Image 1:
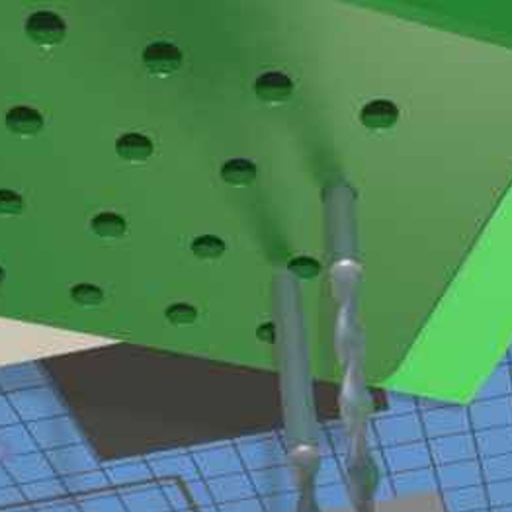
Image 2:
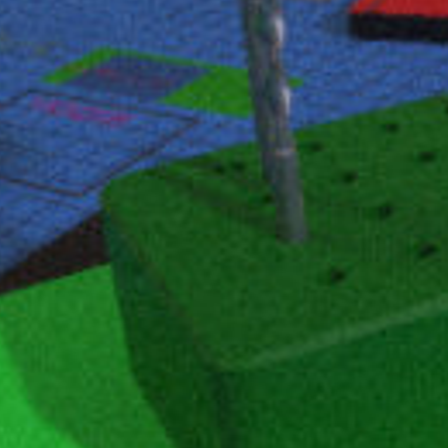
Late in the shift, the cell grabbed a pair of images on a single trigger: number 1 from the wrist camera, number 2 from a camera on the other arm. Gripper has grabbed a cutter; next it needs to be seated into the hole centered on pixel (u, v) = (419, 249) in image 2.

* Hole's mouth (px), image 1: [273, 88]
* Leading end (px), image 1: [284, 278]
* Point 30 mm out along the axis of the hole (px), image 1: [284, 313]
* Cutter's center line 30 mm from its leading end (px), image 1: [307, 491]
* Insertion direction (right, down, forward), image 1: [-0.03, -0.84, 0.55]
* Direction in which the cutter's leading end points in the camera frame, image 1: [-0.07, -0.82, 0.56]
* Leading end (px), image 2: [275, 178]
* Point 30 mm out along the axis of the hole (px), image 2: [404, 1]
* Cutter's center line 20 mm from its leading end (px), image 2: [256, 31]
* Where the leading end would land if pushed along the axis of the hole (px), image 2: [277, 194]
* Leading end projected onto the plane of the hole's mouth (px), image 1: [283, 264]
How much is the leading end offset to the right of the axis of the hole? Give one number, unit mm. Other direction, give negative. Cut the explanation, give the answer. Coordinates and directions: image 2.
-16
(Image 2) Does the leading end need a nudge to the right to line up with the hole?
Yes
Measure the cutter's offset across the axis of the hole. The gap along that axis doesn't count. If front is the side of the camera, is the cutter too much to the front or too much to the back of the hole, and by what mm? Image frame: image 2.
Too much to the back, 18 mm.
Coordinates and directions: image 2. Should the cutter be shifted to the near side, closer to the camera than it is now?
Yes
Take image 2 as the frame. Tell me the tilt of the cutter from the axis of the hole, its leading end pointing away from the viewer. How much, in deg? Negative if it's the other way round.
2
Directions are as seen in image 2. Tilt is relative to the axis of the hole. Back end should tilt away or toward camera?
away
